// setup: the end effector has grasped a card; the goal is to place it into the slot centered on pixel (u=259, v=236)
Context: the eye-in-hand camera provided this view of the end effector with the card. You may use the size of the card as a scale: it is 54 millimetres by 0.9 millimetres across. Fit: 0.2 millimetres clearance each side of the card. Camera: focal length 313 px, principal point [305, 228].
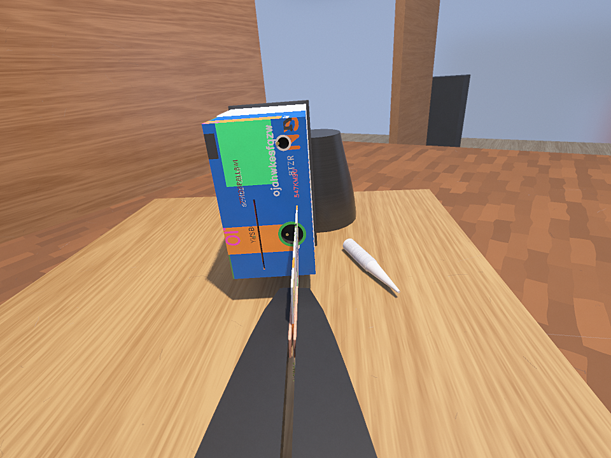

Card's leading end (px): [297, 242]
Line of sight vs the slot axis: 28 degrees
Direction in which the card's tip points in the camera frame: [0.00, -0.44, 0.90]
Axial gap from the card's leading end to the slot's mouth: 6.4 mm
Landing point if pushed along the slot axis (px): [297, 238]
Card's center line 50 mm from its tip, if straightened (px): [295, 287]

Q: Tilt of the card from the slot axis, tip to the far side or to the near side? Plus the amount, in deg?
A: 0 degrees

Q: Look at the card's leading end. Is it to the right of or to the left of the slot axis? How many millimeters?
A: Right, 26.3 mm

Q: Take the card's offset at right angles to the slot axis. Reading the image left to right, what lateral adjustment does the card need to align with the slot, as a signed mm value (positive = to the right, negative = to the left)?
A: -26.3 mm

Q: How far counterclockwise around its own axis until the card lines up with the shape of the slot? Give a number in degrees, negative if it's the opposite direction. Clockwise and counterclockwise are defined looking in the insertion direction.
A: 4

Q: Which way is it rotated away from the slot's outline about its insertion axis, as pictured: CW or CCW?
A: CW
